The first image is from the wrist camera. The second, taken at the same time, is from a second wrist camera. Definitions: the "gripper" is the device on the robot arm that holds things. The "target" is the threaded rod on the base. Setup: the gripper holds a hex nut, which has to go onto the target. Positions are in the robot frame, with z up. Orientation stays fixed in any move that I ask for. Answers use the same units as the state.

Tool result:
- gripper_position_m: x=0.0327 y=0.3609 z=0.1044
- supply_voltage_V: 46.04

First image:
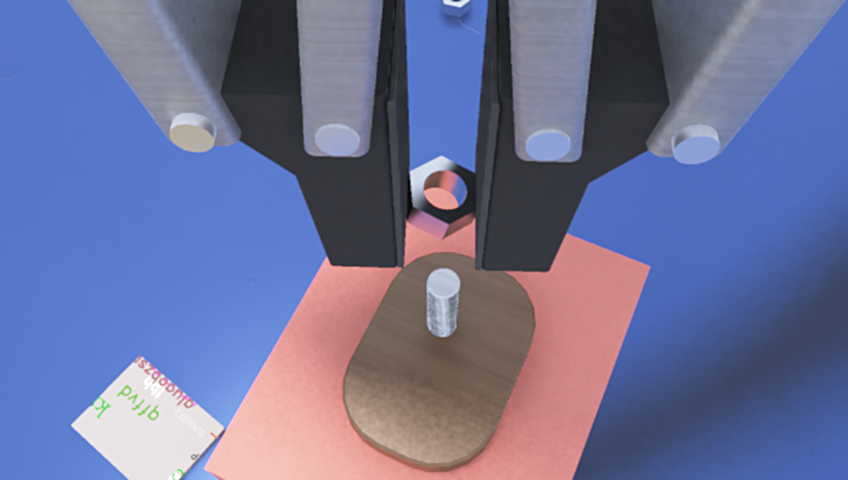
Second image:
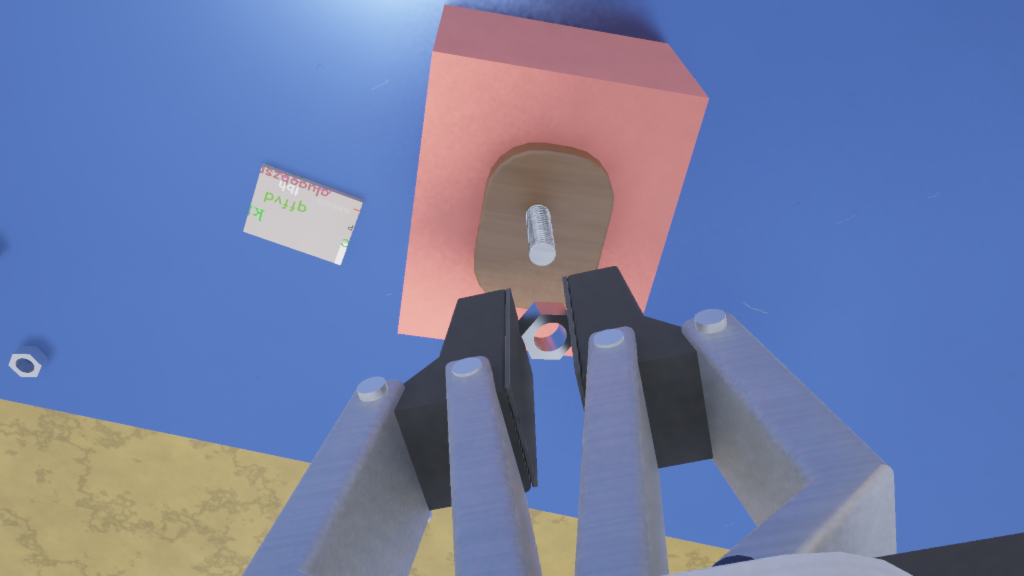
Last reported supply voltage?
46.04 V
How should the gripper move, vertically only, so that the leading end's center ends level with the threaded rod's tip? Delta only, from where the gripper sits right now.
x=0.0000 y=0.0000 z=-0.0270
